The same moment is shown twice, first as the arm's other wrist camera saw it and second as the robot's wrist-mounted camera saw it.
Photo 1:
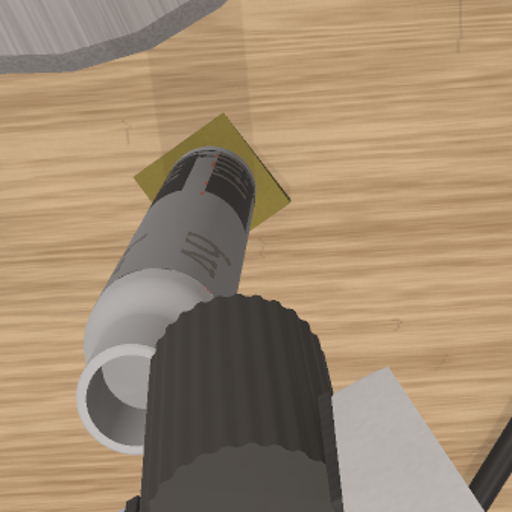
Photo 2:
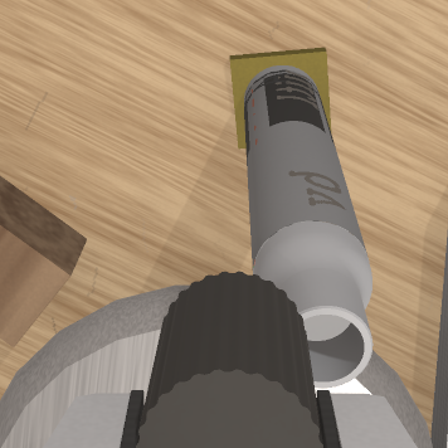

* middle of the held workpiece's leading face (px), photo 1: (238, 374)
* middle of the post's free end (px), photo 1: (133, 400)
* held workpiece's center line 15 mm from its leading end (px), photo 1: (244, 457)
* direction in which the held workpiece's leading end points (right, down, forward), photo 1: [-0.05, -0.25, 0.97]
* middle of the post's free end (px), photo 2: (324, 348)
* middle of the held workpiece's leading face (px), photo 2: (233, 341)
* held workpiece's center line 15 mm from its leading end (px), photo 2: (231, 398)
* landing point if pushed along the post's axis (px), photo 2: (233, 333)
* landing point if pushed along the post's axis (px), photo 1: (239, 367)
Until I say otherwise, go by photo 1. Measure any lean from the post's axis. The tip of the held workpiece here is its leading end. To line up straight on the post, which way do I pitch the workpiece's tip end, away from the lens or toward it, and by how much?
Away from the lens, 6°
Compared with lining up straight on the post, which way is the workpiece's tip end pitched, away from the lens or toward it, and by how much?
Toward the lens, 6°
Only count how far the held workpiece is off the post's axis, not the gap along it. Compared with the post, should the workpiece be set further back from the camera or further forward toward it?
Further back
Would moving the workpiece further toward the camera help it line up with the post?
No
